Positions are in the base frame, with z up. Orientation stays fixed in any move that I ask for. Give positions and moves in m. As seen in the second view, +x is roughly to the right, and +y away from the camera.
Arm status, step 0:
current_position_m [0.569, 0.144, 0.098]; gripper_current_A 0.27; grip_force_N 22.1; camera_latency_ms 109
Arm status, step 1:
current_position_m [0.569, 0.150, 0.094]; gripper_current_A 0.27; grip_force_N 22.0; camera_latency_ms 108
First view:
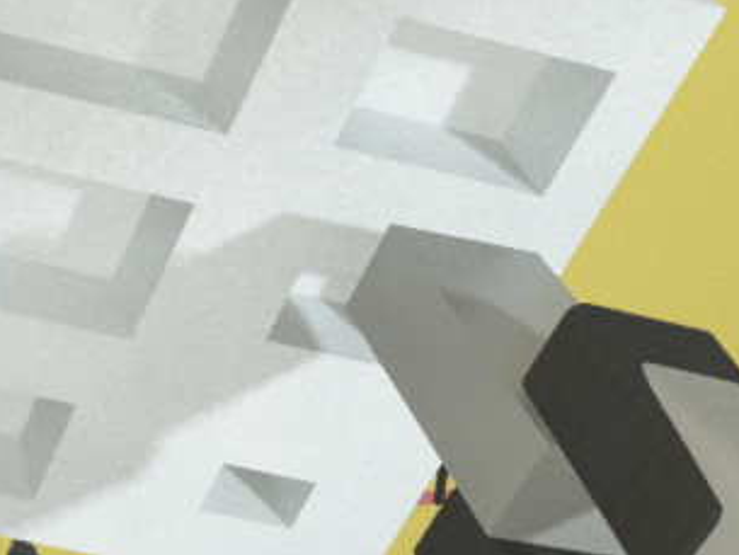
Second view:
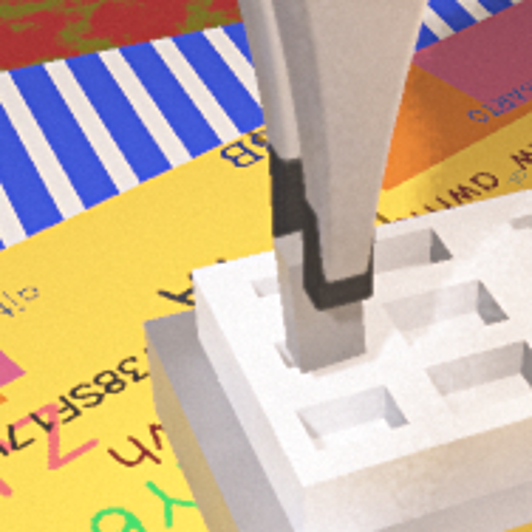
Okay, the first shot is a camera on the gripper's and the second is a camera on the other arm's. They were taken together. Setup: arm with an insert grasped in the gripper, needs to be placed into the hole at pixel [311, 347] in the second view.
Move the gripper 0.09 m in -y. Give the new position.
[0.569, 0.060, 0.094]
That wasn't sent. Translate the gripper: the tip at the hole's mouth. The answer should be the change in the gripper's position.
[-0.005, 0.010, -0.009]
